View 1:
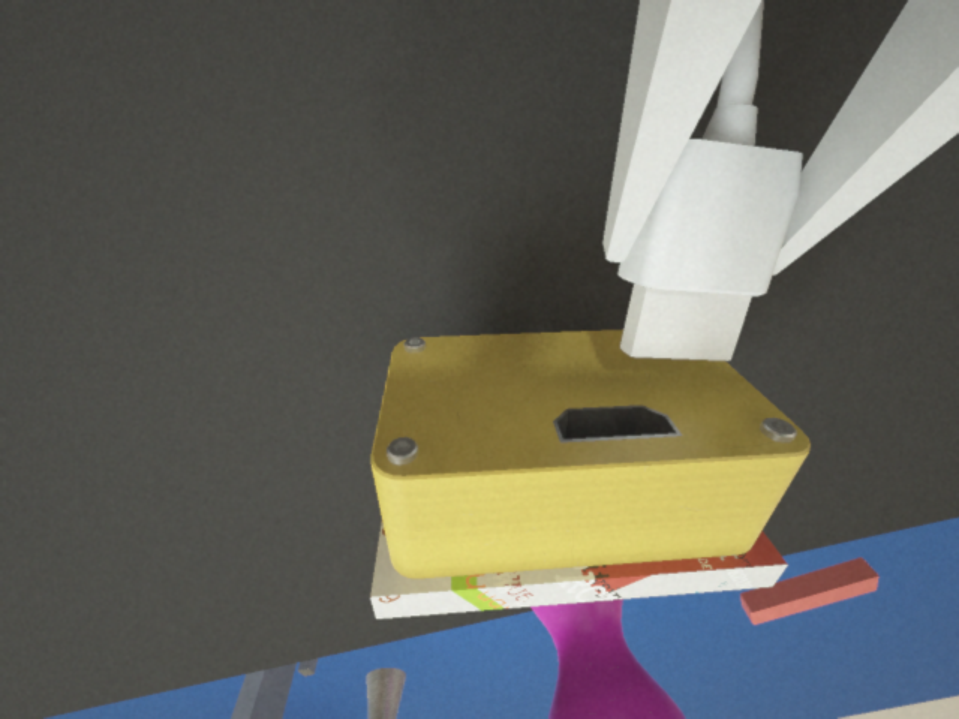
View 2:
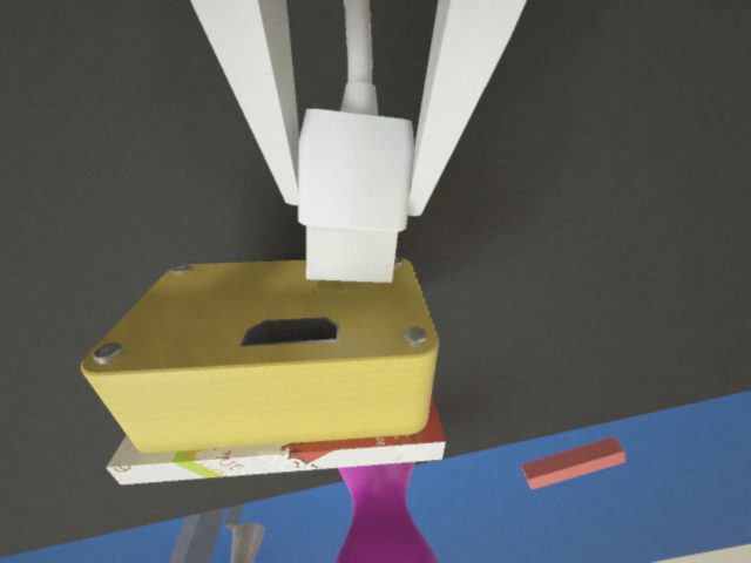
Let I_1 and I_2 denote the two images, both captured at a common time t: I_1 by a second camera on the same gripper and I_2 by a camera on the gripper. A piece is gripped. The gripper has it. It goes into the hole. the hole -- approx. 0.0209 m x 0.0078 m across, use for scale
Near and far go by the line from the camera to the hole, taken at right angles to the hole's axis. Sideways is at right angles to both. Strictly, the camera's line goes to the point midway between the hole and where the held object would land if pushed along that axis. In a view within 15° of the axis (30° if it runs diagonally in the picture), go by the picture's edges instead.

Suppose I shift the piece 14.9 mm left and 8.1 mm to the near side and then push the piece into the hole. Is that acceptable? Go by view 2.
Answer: No. Tilt the piece's back end 7° left and 10° to the near side, pivoting on its tip. Roll it 2° clockwise, as seen from its back end. Then make that move, and guide it straight in.
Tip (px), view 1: (670, 352)
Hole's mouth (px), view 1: (612, 422)
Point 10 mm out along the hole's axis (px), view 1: (623, 378)
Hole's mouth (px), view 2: (293, 330)
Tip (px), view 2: (349, 275)
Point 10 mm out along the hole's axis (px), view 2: (286, 296)
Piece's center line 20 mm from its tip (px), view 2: (354, 194)
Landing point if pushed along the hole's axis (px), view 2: (350, 303)
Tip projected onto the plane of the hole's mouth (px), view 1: (659, 387)

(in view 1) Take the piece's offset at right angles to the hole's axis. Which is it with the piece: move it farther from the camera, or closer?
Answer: Move it closer to the camera, 15.6 mm.

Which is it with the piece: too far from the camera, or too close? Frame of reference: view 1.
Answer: Too far from the camera, 15.6 mm.
